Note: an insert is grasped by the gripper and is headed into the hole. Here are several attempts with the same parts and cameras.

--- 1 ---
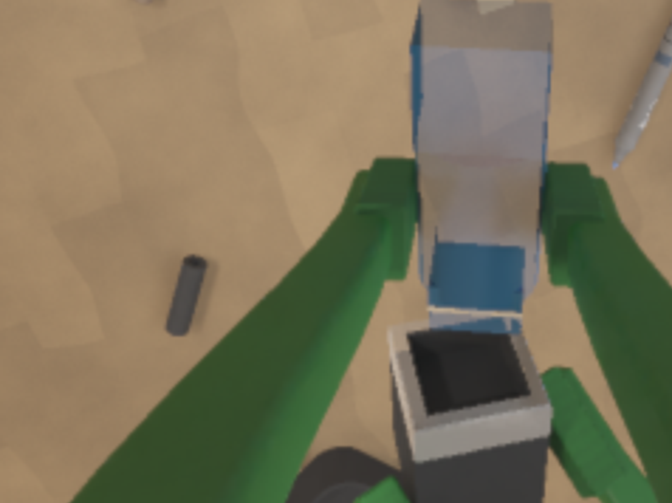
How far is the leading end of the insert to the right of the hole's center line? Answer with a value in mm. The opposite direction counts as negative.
2

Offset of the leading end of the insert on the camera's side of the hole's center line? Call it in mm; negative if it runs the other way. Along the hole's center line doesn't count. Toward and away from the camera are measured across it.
-2

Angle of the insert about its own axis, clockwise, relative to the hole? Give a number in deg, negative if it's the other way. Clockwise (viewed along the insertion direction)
18

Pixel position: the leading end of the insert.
[477, 298]

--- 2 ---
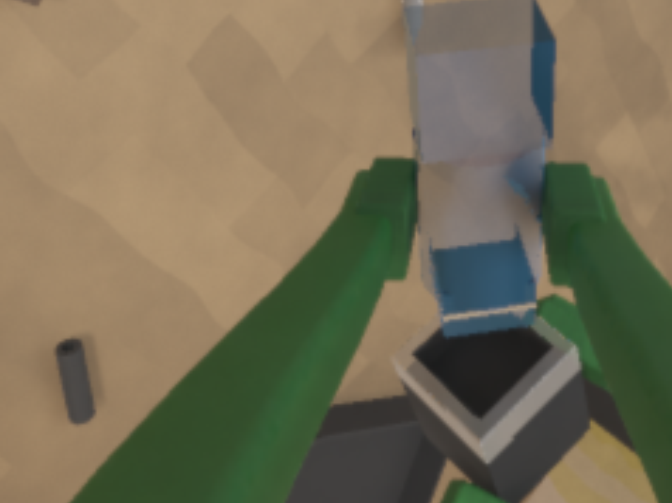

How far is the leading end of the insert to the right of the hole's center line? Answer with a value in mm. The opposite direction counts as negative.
2

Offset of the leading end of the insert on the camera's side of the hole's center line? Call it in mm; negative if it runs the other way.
-2

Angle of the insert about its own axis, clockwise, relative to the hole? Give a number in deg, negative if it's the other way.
32

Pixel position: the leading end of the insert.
[481, 298]

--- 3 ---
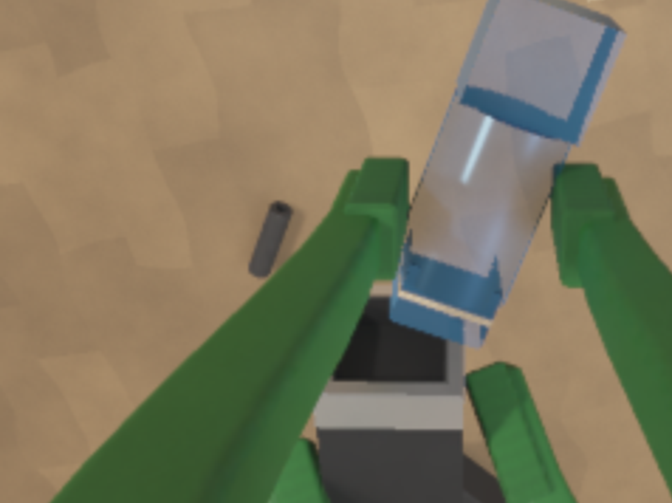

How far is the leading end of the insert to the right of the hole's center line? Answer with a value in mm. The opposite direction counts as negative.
6

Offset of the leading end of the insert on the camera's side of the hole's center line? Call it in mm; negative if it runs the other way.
0

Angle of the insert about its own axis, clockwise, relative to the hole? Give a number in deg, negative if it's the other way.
2

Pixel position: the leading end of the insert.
[434, 312]

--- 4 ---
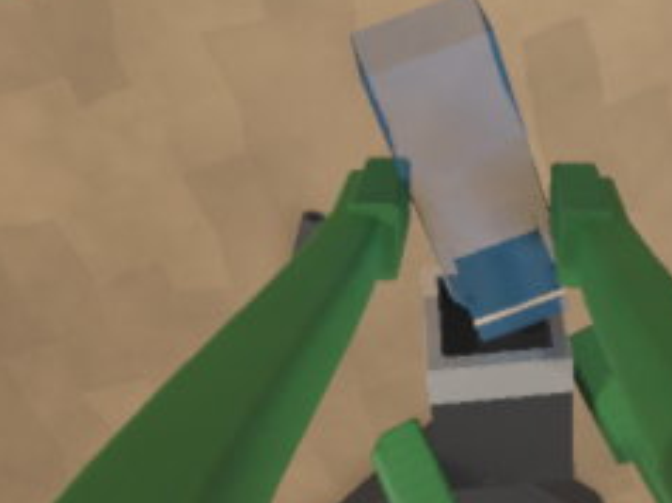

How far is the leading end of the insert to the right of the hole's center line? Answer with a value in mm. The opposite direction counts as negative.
4

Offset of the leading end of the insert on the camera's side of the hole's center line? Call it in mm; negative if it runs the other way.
-1

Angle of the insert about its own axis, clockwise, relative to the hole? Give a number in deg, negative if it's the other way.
-8

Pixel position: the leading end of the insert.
[515, 295]

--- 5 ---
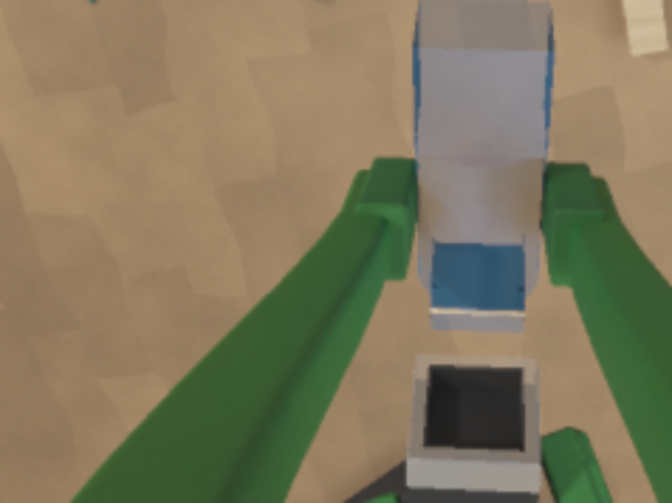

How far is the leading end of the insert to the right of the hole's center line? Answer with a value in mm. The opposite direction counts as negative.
0

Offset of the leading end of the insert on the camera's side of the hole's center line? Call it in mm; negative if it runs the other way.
0

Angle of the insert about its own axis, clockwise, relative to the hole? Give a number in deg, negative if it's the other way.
0

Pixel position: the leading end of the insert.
[477, 298]

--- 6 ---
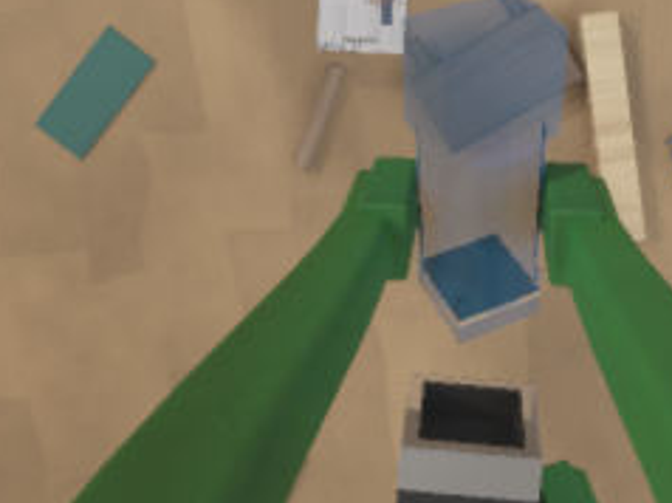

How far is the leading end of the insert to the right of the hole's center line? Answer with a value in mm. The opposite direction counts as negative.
-1

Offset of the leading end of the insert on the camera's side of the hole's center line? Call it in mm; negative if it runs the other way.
2

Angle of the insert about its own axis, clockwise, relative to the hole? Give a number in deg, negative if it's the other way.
-29

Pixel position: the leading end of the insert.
[477, 298]

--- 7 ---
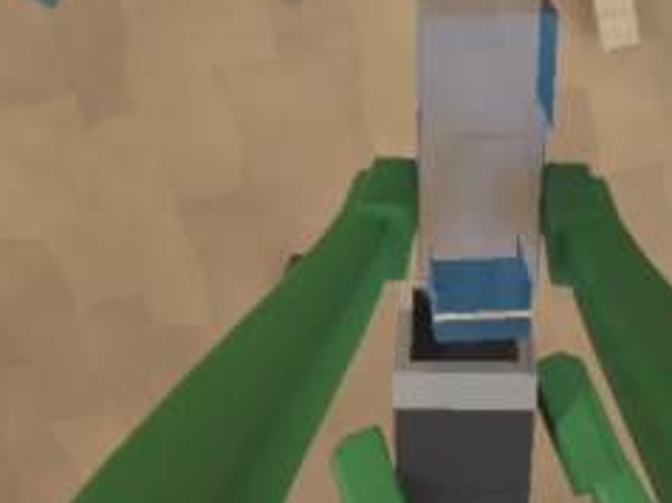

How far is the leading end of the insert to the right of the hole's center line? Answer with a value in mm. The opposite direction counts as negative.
2

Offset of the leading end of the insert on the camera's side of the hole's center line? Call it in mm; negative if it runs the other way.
5

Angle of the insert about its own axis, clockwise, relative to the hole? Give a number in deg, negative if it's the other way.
-5

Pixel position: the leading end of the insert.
[477, 312]
